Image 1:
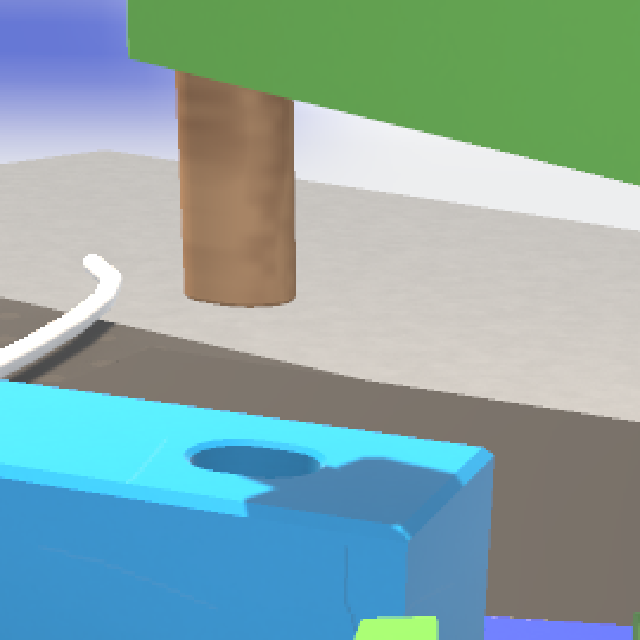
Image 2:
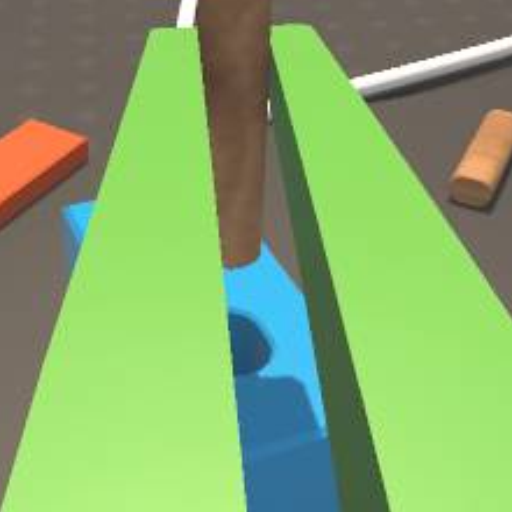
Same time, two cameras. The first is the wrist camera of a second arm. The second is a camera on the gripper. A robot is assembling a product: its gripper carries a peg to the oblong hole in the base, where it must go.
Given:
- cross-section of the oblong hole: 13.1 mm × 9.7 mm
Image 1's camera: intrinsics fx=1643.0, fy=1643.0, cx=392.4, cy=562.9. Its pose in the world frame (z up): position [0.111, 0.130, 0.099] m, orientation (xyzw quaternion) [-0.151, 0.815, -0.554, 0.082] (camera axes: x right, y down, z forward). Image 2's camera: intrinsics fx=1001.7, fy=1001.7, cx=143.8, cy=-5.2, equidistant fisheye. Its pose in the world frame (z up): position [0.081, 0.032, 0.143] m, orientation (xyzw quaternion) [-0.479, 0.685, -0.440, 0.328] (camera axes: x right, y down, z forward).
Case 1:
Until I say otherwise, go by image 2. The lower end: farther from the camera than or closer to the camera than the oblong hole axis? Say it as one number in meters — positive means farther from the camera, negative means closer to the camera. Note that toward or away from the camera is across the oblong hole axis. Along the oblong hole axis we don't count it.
0.001
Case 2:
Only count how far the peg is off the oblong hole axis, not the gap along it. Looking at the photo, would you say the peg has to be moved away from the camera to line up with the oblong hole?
No
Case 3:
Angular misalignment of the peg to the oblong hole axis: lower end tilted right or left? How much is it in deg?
0.6° left
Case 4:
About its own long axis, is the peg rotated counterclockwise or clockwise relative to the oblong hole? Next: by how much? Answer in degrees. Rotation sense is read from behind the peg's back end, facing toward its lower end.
19.3° clockwise
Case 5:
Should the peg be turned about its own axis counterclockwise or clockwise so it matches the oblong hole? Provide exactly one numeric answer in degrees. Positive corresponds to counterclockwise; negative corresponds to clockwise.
19.3
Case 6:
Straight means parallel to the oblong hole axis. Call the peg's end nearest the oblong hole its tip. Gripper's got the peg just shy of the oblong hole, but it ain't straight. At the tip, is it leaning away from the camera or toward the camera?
Toward
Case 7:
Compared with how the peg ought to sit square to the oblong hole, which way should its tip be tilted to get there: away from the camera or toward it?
Away from the camera
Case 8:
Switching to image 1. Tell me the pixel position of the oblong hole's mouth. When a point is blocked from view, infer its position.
(255, 457)
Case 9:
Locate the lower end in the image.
(240, 298)
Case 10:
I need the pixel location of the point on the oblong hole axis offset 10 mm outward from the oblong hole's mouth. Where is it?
(255, 357)
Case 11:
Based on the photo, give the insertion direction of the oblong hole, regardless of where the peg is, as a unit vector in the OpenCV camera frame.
[-0.03, 0.93, 0.37]
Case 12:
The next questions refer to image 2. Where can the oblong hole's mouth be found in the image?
(231, 340)
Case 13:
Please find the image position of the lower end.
(227, 245)
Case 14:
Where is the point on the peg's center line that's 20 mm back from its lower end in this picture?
(232, 106)
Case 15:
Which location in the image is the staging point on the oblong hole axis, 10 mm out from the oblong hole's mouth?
(232, 285)
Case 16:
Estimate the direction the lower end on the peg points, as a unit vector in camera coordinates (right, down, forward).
[0.01, 0.94, 0.35]
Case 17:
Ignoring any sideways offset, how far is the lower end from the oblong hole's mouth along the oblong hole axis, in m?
0.016 m
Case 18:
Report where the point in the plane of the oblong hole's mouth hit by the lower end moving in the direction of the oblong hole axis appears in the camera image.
(225, 333)
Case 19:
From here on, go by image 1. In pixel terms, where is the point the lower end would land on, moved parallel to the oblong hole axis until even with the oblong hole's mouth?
(240, 455)
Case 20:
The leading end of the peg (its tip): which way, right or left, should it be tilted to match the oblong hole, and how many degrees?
Left, 1.6°
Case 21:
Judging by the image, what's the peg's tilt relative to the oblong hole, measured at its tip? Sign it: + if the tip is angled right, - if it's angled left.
1.6°
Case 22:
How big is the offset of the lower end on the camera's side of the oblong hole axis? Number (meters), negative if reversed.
-0.001
